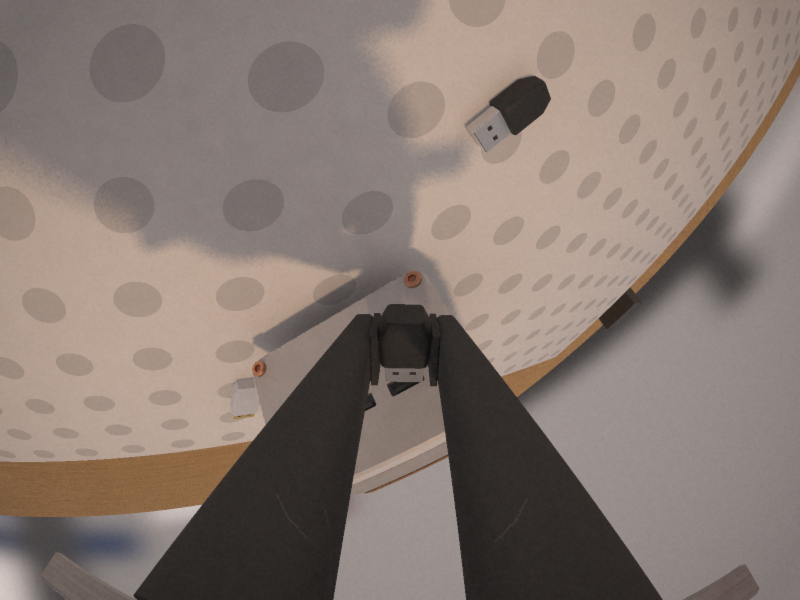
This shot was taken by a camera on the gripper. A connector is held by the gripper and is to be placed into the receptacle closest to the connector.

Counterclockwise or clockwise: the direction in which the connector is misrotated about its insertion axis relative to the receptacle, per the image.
clockwise
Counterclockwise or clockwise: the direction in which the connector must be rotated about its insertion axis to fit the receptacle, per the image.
counterclockwise
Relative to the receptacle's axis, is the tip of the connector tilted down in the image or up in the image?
Down
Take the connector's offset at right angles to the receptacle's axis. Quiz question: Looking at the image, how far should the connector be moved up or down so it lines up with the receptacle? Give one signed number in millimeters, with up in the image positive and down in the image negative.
-1.0 mm
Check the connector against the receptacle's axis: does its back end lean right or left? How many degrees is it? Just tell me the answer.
16° right
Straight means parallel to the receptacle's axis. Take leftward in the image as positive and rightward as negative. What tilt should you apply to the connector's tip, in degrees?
-16°
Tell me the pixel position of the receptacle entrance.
(405, 382)
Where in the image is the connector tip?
(404, 376)
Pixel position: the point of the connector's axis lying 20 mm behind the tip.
(404, 340)
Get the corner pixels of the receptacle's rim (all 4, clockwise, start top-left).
(386, 384), (418, 366), (425, 379), (392, 397)
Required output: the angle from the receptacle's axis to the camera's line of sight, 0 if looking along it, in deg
20
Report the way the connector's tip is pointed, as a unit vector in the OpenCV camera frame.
[0.00, 0.68, 0.74]
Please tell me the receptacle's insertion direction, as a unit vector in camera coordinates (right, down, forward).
[0.29, 0.43, 0.86]
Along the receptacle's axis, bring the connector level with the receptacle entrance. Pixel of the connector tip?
(407, 378)
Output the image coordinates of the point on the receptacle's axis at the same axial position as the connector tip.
(402, 379)
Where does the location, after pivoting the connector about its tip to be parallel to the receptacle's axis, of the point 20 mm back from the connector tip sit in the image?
(384, 359)
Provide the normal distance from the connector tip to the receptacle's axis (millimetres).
1.3
